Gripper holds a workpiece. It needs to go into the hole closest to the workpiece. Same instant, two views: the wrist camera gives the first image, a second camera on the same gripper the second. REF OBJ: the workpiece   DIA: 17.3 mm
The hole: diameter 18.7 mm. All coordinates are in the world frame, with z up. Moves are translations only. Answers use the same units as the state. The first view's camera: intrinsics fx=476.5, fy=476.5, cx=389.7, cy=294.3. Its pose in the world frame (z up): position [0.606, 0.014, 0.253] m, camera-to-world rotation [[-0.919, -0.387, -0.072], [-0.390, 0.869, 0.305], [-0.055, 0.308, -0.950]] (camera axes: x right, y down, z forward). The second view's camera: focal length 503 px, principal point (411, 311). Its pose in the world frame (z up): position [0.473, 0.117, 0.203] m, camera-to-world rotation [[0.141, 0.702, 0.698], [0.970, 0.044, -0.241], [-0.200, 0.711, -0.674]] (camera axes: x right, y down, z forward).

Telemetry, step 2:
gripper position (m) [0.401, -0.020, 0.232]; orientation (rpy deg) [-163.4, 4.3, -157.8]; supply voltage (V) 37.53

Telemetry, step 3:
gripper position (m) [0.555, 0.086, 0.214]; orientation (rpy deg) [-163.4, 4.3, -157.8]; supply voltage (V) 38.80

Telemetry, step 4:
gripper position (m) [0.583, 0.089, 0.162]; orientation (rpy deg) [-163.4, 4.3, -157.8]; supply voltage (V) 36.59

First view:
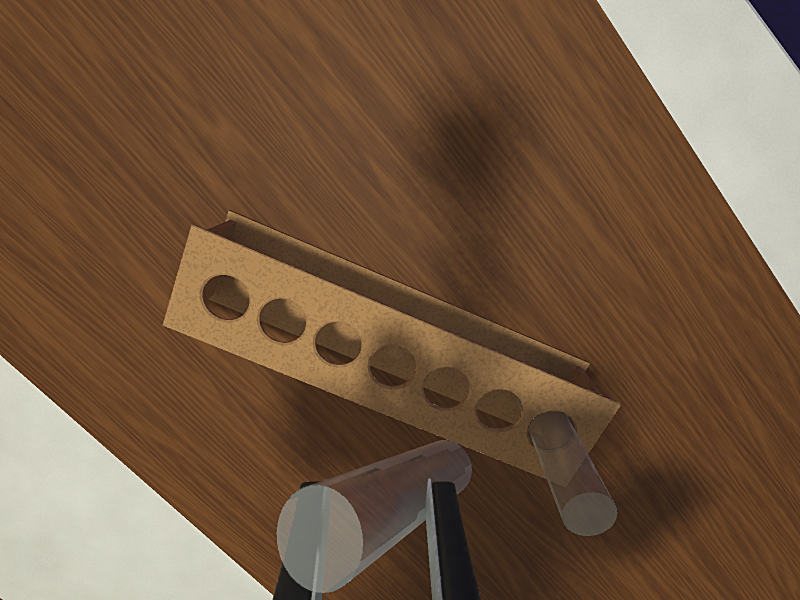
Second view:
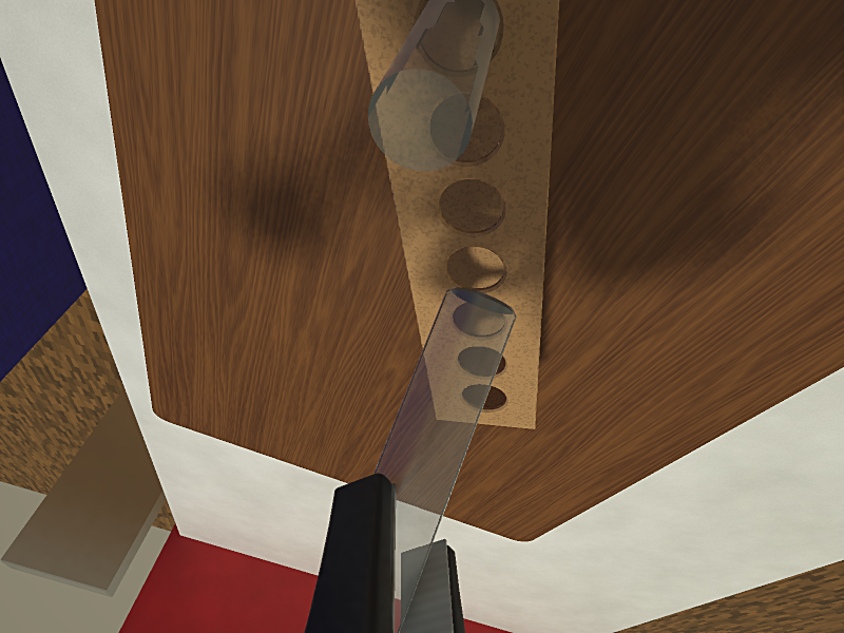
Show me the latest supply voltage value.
36.59 V
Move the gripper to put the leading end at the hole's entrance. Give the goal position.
[0.584, 0.081, 0.123]
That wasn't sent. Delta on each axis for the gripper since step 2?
[0.182, 0.109, -0.070]
